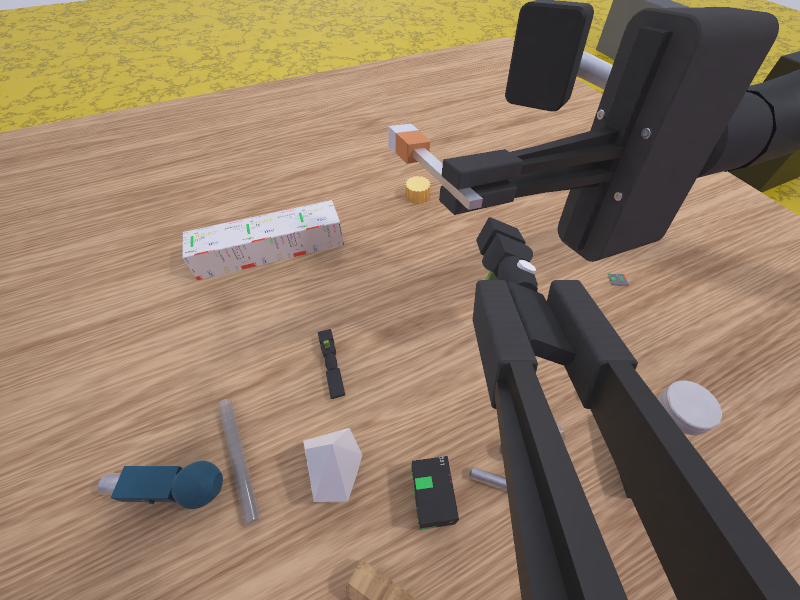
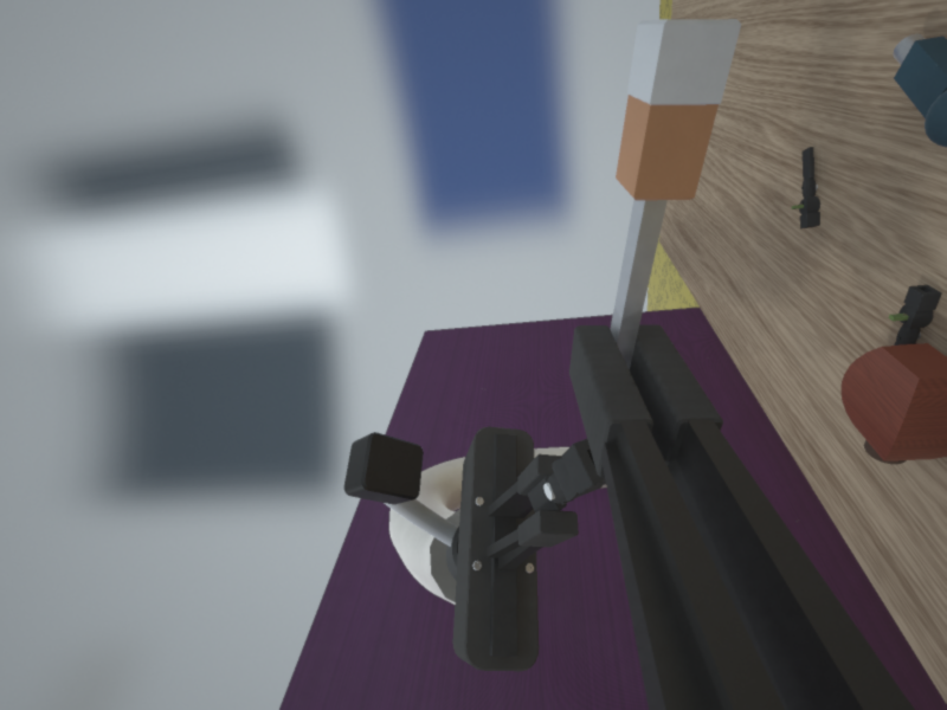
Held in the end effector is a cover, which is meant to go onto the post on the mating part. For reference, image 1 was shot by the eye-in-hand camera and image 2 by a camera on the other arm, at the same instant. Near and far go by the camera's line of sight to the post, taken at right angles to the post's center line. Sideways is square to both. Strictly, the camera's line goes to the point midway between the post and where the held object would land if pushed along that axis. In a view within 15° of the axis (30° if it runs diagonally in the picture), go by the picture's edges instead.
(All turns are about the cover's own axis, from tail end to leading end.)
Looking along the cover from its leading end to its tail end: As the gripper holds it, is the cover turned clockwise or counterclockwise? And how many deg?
Counterclockwise, 23 deg
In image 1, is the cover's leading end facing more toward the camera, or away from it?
Away
